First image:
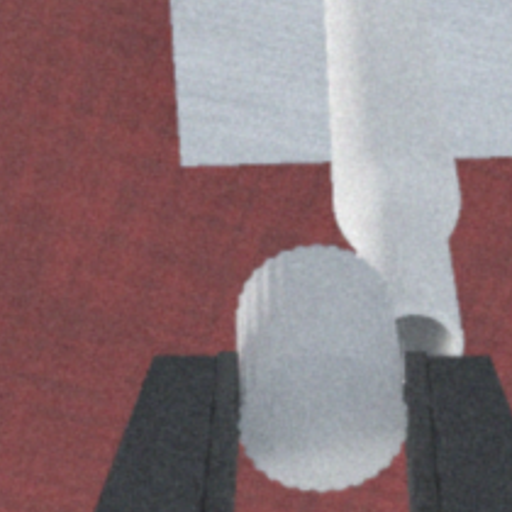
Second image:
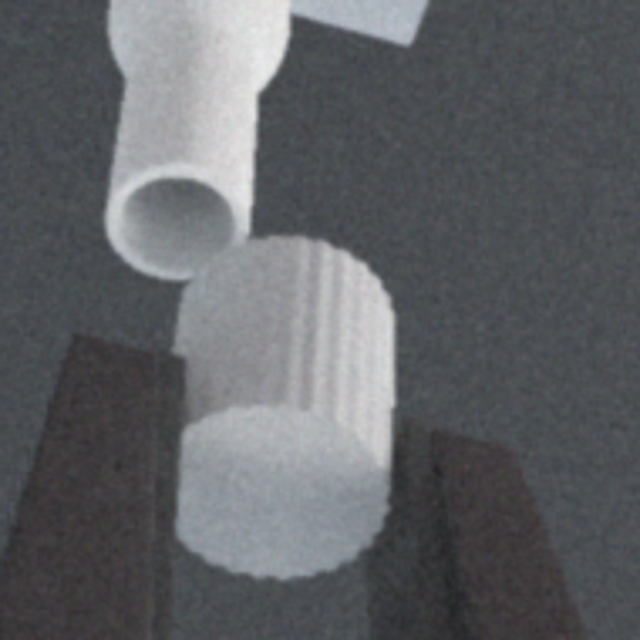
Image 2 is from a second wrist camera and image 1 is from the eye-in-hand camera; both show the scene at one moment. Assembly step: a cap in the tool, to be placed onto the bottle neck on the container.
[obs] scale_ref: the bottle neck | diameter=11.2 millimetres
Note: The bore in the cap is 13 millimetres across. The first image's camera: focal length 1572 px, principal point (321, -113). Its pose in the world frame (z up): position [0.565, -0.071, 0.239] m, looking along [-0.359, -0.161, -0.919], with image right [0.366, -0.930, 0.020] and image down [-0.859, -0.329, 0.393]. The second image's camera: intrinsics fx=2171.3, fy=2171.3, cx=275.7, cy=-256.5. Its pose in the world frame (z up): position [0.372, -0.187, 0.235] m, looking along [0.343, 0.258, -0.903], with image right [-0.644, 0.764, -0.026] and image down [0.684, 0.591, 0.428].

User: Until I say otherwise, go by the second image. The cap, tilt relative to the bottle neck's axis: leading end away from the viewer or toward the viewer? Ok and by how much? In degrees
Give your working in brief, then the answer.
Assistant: Leading end at (286, 320)
10 mm back along its center line: (278, 410)
If it were straight, that would be at (283, 408)
The difference has a component of 2.4 px away from the viewer
At about 10.2 px/mm, that's 2.4 / 10.2 = 0.2 mm
Its back end leans asin(0.2 / 10) = 1° that way, so its leading end points toward the viewer
Answer: 1° toward

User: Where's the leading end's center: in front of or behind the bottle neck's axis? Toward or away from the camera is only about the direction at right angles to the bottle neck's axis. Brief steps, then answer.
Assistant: The second image: leading end at (286, 320), bottle neck at (177, 224)
The first image: leading end at (315, 310), bottle neck at (413, 347)
Let g be the gap along the axis, d the offset away from the second image's camera, and s the offset to the right in the second image
s ≈ 9.1 mm
In the second image it looks 6.6 mm out along the axis: 0.62 g + 0.79 d - 0.03 s = 6.6
In the first image it looks -5.0 mm out along the axis: 0.64 g - 0.76 d + 0.12 s = -5.0
Solving: g = 0.4 mm, d = 8.4 mm
Answer: behind

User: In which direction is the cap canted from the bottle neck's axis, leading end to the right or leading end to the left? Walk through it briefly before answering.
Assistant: Leading end at (286, 320)
10 mm back along its center line: (278, 410)
If it were straight, that would be at (283, 408)
The difference has a component of 4.5 px to the left
At about 13.21 px/mm, that's 4.5 / 13.21 = 0.3 mm
Its back end leans asin(0.3 / 10) = 2° that way, so its leading end points to the right
Answer: right

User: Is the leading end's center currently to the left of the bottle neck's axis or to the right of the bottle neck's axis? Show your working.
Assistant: Leading end at (286, 320), bottle neck at (177, 224)
Gap along the axis ≈ 0.5 mm
Pushed straight on, it lands at (286, 316)
Its miss has a component of 115.2 px to the right
Scale that way ≈ 12.63 px/mm
Offset = 115.2 / 12.63 = 9.1 mm
Answer: right
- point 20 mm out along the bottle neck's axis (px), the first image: (427, 479)
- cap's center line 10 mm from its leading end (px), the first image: (319, 369)
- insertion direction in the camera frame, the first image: [-0.02, -0.39, 0.92]
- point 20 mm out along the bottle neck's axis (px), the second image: (158, 403)
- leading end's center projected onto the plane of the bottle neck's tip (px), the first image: (315, 307)
